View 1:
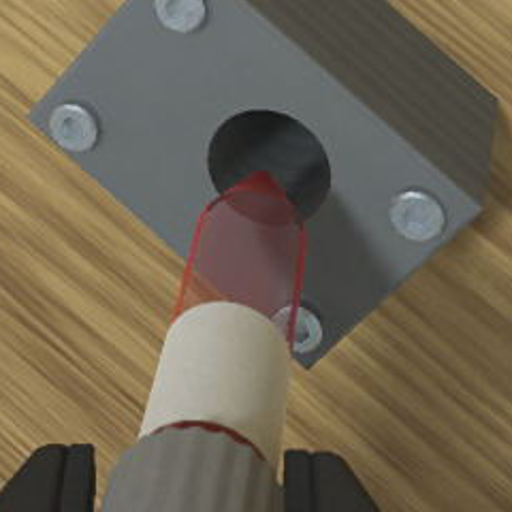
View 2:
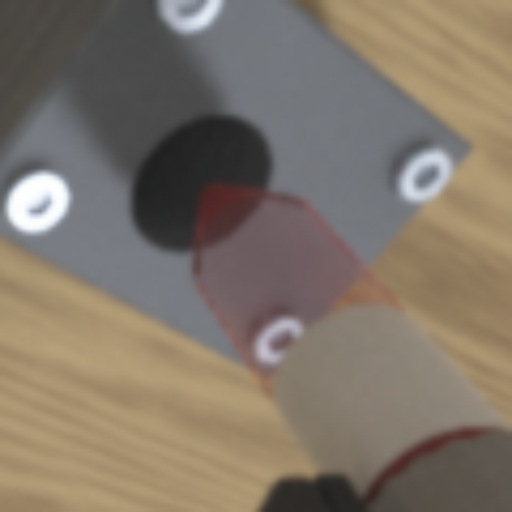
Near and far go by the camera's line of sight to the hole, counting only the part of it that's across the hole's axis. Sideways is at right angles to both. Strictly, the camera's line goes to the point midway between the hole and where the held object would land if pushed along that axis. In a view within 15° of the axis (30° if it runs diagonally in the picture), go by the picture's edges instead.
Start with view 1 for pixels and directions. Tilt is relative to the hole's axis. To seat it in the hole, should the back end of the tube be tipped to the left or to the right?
left
